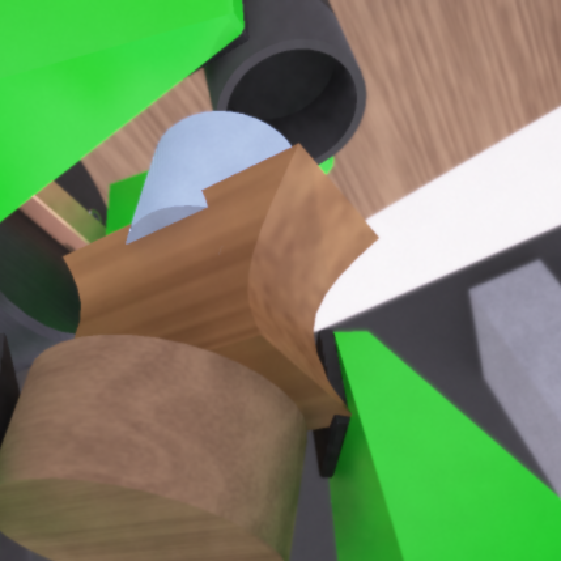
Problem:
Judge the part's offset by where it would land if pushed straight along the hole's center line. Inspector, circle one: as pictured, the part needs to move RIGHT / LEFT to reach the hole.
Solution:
Right
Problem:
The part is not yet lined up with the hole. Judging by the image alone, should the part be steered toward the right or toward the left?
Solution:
Toward the right
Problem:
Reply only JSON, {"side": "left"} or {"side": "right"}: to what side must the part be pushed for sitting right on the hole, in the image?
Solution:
{"side": "right"}
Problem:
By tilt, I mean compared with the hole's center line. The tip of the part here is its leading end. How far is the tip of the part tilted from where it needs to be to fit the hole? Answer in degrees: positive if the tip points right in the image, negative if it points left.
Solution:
+20°
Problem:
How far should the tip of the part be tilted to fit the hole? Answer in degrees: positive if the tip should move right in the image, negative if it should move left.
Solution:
-20°
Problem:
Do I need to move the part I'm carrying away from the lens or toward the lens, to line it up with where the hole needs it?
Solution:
I need to move it away from the lens.
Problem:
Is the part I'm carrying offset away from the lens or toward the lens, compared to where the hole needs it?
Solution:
It's offset toward the lens.
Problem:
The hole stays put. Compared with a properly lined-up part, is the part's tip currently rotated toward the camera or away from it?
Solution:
The tip is rotated 2° toward the camera.
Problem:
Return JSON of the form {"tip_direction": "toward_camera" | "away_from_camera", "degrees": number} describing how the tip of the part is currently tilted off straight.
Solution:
{"tip_direction": "toward_camera", "degrees": 2}
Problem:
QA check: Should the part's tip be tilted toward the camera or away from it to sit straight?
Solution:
The tip should be tilted 2° away from the camera.
